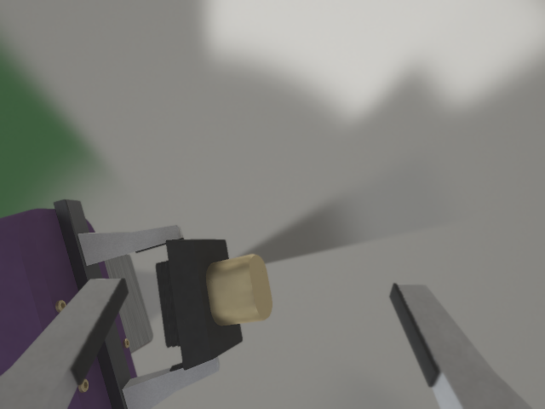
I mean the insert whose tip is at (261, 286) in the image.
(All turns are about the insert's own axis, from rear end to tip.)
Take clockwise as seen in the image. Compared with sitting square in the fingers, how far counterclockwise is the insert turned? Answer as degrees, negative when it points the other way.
-10
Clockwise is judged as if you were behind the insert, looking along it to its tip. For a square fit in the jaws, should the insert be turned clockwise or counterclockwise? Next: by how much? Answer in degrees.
clockwise, 10°
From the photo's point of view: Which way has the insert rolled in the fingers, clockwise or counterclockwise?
clockwise
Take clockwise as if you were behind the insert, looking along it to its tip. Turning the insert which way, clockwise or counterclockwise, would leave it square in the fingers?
clockwise
